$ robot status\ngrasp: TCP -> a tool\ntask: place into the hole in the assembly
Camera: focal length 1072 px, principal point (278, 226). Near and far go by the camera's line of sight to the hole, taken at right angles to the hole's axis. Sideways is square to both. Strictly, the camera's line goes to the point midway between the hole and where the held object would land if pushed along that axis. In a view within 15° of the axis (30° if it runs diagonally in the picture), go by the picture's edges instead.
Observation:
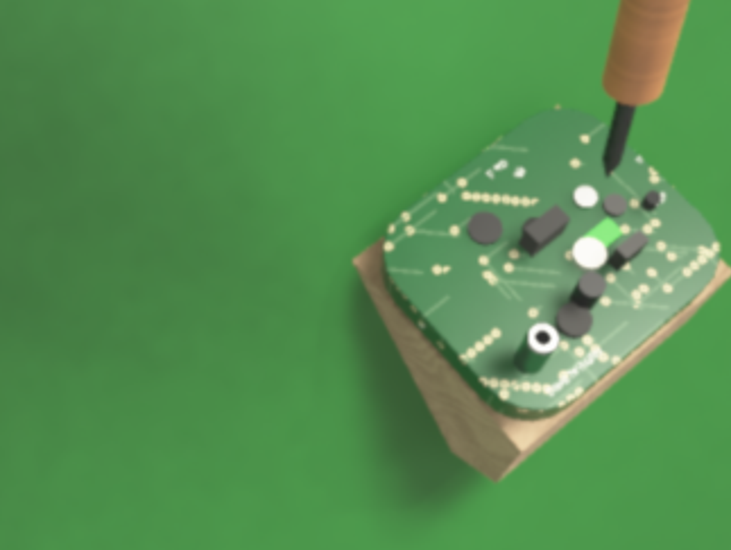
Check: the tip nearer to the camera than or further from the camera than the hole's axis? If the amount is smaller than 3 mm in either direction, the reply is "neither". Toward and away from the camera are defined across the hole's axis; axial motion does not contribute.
Further
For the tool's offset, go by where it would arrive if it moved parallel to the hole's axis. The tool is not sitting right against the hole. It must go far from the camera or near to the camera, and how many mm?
Near to the camera, by 9.2 mm.
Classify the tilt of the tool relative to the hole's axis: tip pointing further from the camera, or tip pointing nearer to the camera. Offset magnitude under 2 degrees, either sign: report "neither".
Nearer
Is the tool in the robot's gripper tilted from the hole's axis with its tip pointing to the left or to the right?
Right
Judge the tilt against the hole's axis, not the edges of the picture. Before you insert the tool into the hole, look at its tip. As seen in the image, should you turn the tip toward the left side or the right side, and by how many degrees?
The left side, 9 degrees
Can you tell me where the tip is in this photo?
(607, 177)
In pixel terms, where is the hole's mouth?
(543, 337)
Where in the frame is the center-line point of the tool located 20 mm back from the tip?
(631, 84)
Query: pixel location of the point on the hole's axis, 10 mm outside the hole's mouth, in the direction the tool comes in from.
(554, 319)
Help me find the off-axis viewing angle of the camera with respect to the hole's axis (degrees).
22 degrees
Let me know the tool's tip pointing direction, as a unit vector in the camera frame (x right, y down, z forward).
[0.08, 0.58, 0.81]
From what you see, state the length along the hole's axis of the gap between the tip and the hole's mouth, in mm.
44.7 mm
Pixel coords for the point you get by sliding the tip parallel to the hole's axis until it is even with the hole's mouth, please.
(545, 286)
